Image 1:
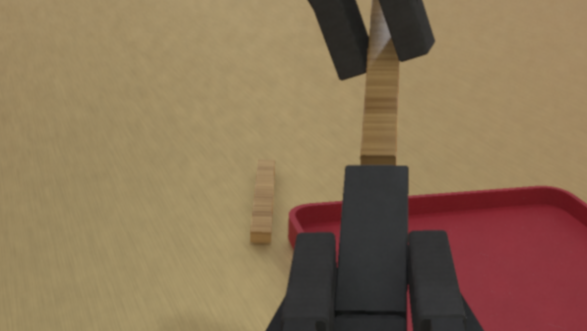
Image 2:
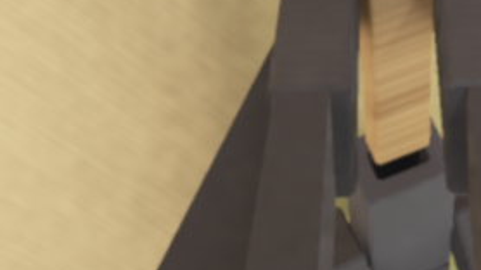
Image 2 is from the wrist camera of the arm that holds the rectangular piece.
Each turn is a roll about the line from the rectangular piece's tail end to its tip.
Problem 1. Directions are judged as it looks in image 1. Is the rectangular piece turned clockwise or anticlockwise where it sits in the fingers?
clockwise
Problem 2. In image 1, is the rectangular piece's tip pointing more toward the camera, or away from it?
toward
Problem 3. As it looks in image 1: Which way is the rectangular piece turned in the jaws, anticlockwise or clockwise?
clockwise
